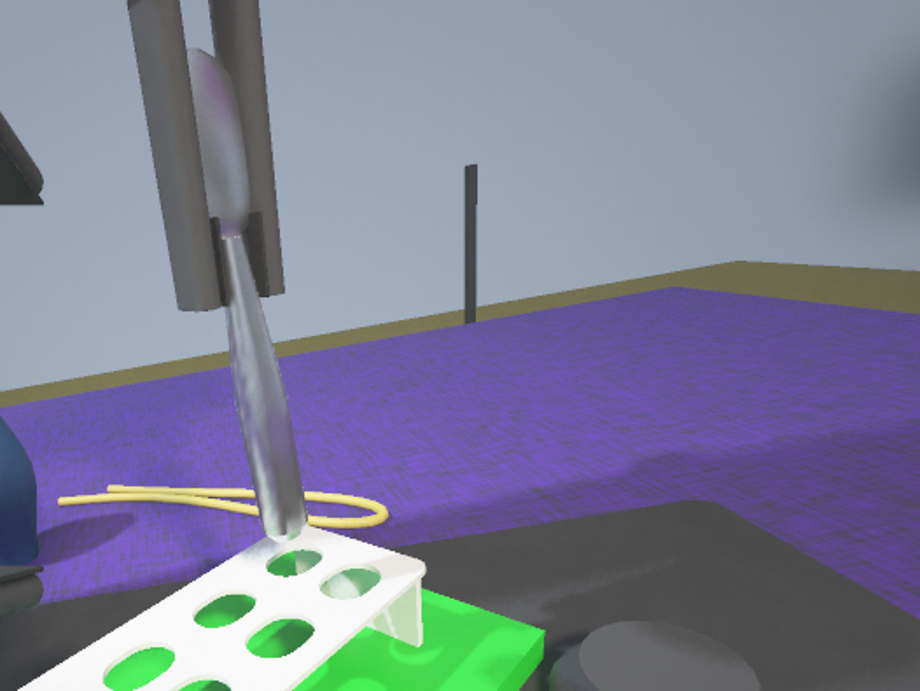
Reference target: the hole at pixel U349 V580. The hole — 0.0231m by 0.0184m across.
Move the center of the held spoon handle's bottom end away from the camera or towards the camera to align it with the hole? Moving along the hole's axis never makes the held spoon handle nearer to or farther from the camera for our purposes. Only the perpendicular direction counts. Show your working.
Leading end at (287, 535), hole at (349, 580)
Gap along the axis ≈ 22.2 mm
Pushed straight in, it lands at (295, 592)
Its miss has a component of 5.4 px towards the camera
Scale that way ≈ 1.63 px/mm
Offset = 5.4 / 1.63 = 3.3 mm
=> Away
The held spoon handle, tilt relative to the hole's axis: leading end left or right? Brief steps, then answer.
Leading end at (287, 535)
50 mm back along its center line: (258, 385)
If it were straight, that would be at (265, 384)
The difference has a component of 7.5 px left
At about 3.46 px/mm, that's 7.5 / 3.46 = 2.2 mm
Its rear end leans asin(2.2 / 50) = 3° that way, so its leading end points right
=> Right
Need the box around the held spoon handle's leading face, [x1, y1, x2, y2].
[274, 528, 301, 542]
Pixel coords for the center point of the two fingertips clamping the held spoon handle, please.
(233, 301)
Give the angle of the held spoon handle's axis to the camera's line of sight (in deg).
62°
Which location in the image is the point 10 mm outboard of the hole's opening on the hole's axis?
(347, 555)
